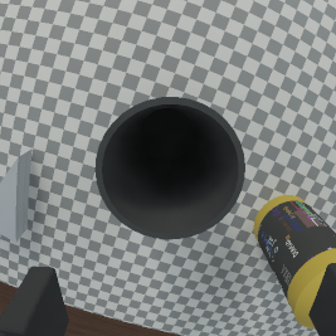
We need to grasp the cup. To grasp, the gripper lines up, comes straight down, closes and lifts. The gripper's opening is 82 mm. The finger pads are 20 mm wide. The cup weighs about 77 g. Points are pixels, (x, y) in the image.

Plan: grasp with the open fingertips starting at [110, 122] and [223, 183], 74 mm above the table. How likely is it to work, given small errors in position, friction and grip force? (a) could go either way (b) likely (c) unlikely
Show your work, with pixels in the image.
Way in: clear.
The fingers overlap it by 41 mm from their tips.
Width at the pads: 71 mm
Once gripped, the pads press on it about 5° from head-on.
Weight: about 77 g
Center of mass: [168, 147], 2 mm horizontally from the middle of where it's gripped
The pads can hold that.
Answer: b
